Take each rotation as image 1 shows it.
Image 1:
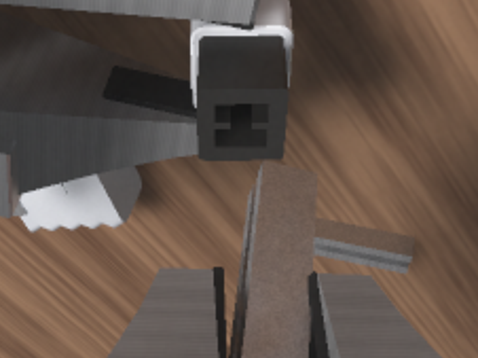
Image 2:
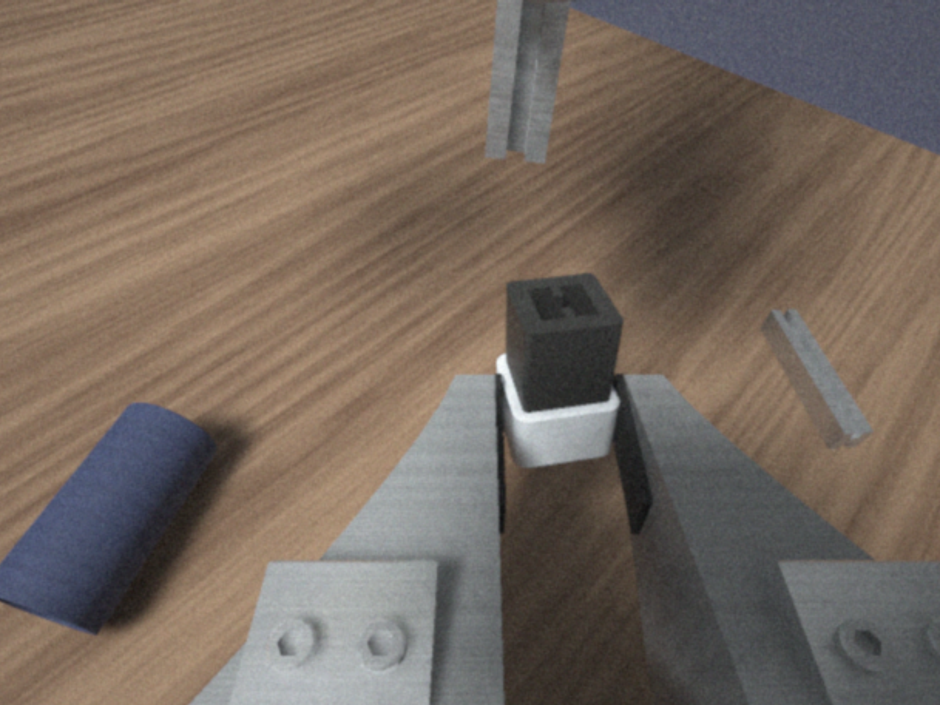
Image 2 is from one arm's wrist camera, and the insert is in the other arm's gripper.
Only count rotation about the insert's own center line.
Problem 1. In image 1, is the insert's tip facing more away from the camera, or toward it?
Away
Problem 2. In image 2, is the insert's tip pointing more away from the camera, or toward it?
Away
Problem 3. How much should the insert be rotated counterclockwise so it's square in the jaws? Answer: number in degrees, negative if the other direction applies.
+8.9
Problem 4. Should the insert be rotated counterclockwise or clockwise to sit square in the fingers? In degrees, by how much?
Counterclockwise, 8.9 degrees
